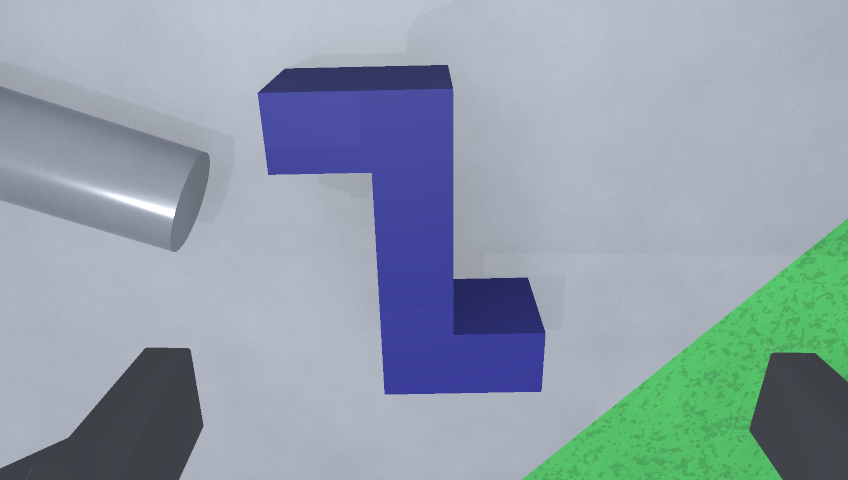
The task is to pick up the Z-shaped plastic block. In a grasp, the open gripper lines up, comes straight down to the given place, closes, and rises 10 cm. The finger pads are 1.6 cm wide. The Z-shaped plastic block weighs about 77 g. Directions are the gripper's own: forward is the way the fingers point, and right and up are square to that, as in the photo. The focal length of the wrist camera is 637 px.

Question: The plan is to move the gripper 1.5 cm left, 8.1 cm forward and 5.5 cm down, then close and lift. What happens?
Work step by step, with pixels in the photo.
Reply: Open fingertips: [256, 367] and [547, 370]
Their height above the table: 1.4 cm
Way in: clear.
The fingers overlap it by 1.8 cm from their tips.
They meet a corner or a slope.
That's too steep for friction to hold.
Answer: It slips out as the fingers close.
